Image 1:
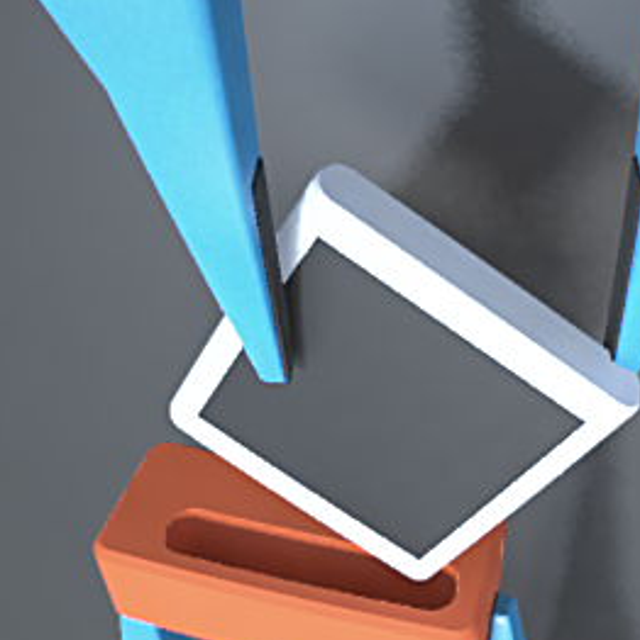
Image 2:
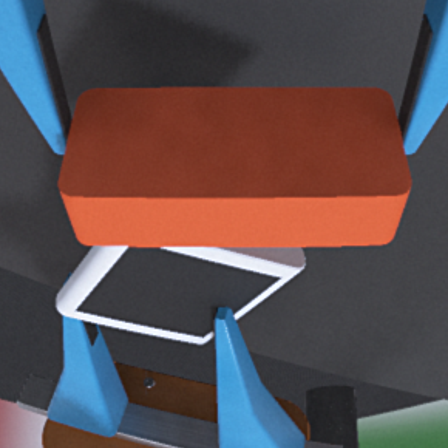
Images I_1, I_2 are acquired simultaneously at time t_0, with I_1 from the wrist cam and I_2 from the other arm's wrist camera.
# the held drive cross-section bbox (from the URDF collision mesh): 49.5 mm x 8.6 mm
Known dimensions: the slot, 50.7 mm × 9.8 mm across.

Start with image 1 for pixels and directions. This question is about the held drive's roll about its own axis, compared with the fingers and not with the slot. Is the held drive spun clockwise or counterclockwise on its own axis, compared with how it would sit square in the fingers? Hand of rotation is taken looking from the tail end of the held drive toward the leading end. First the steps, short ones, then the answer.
Across its leading end, its midline runs from (177, 400) to (430, 565)
Square in the fingers, that would run from (161, 438) to (437, 526)
So it's rolled about 19° clockwise
Answer: clockwise
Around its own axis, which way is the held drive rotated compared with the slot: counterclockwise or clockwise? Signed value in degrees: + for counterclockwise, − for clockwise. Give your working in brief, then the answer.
Across its leading end, its midline runs from (177, 400) to (430, 565)
Matched to the slot, that would run from (173, 406) to (432, 559)
So it's rolled about 3° clockwise
Answer: -3
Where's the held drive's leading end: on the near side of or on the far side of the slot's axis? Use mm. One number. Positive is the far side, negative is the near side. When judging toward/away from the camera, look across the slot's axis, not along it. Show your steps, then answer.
Image 1: leading end at (305, 486), slot at (306, 558)
Image 2: leading end at (221, 235), slot at (219, 213)
Let g be the gap along the axis, d the offset away from image 1's camera, and s the offset to the right in image 1
s ≈ 1.3 mm
In image 1 it looks 11.4 mm out along the axis: 0.61 g + 0.79 d = 11.4
In image 2 it looks 5.2 mm out along the axis: 0.57 g - 0.73 d - 0.37 s = 5.2
Solving: g = 14.3 mm, d = 3.4 mm
Answer: 3.4
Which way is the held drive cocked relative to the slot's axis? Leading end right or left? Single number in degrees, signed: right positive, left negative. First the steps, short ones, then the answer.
Leading end at (305, 486)
50 mm back along its center line: (475, 299)
If it were straight, that would be at (278, 219)
The difference has a component of 185.7 px right
At about 8.04 px/mm, that's 185.7 / 8.04 = 23.1 mm
Its tail end leans asin(23.1 / 50) = 28° that way, so its leading end points left
Answer: -28
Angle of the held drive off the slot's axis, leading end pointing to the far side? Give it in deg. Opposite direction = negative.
14
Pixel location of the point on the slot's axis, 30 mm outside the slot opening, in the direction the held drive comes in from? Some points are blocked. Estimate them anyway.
(290, 432)
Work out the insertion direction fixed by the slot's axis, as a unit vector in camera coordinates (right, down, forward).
[-0.03, 0.77, 0.63]
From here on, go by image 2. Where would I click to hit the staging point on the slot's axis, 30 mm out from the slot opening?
(222, 280)
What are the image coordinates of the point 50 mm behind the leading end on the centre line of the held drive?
(138, 315)
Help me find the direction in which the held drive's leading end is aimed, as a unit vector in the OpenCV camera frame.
[0.51, -0.60, -0.61]
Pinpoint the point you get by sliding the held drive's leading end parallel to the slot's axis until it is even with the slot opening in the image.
(220, 200)
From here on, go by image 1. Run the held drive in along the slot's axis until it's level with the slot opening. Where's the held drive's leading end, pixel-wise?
(312, 541)
